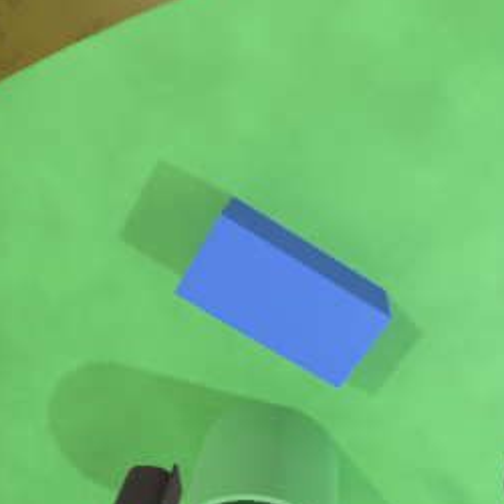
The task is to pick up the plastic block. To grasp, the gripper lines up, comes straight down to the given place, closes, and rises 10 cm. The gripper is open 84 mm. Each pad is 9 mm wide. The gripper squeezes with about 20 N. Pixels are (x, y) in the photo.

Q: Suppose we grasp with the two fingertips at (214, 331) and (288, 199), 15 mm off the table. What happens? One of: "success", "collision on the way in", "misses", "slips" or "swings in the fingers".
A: success
